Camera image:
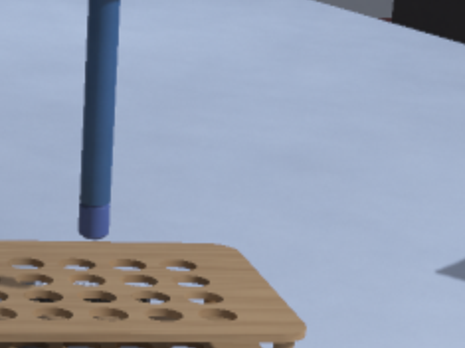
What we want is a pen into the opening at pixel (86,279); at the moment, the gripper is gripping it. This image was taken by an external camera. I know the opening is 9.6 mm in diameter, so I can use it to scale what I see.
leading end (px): (93, 235)
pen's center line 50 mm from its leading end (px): (102, 32)
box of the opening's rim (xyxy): [67, 274, 106, 285]
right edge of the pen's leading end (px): (104, 236)
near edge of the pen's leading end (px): (93, 239)
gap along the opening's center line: 15 mm
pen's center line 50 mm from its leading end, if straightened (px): (108, 29)
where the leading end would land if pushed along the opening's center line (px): (88, 296)
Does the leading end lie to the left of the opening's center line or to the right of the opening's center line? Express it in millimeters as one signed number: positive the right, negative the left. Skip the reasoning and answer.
1
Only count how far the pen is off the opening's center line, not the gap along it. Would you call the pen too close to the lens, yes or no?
Yes
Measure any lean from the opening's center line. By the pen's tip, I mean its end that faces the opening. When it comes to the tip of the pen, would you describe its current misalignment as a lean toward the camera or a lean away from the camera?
Away
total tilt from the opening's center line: 5°
